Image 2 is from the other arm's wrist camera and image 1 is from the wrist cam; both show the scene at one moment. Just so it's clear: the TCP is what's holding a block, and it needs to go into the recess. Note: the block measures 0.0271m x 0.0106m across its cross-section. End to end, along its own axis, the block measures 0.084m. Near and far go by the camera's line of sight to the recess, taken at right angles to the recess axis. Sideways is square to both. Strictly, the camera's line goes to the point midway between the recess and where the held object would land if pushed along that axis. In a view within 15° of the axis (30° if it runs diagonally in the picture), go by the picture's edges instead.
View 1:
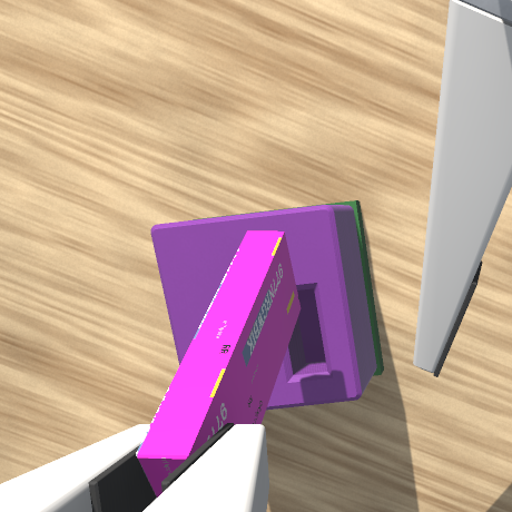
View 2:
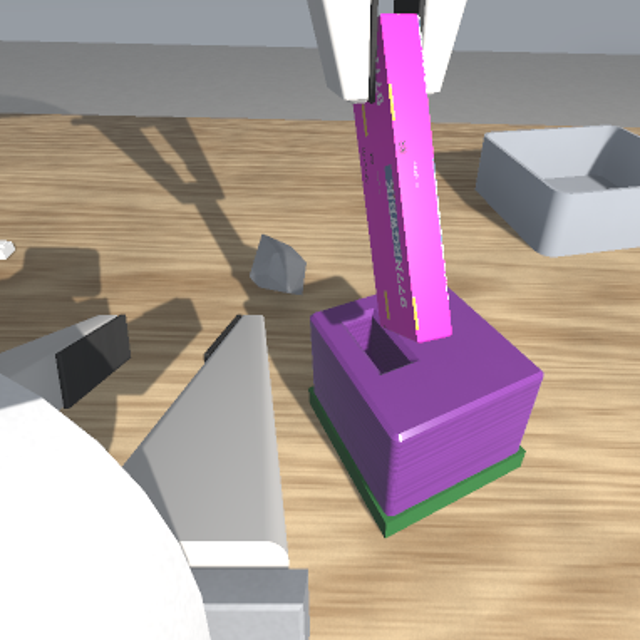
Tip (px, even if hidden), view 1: (275, 270)
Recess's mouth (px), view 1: (302, 333)
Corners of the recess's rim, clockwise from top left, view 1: (277, 293), (312, 289), (326, 372), (291, 376)
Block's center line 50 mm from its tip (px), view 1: (227, 386)
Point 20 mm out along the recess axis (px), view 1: (287, 344)
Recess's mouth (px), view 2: (376, 338)
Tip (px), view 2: (413, 331)
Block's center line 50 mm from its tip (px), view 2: (394, 161)
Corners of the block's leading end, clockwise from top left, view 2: (382, 327), (409, 321), (449, 336), (418, 343)
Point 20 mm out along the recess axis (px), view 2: (378, 294)
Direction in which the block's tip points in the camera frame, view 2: [0.13, 0.98, 0.14]
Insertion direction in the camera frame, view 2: [-0.02, 0.81, 0.59]
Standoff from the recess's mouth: 21.9 mm
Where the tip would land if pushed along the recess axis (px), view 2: (408, 382)
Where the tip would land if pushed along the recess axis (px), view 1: (293, 264)
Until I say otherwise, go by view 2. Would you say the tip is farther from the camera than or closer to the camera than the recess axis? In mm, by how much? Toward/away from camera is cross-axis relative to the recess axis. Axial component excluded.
Closer, 19.5 mm
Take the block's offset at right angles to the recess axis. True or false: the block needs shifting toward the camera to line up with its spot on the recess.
False
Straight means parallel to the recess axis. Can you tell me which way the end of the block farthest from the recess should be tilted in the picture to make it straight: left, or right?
Right
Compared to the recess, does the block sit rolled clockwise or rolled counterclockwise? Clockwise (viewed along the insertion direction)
Clockwise
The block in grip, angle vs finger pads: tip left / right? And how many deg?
Left, 2.3°
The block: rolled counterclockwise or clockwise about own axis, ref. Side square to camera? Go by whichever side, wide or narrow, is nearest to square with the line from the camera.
Counterclockwise
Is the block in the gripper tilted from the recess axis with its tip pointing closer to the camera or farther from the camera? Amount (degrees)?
Closer, 27.5°
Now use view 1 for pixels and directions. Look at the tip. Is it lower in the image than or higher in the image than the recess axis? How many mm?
Higher, 20.9 mm
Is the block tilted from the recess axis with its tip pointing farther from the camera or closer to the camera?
Closer
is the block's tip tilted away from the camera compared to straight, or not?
no
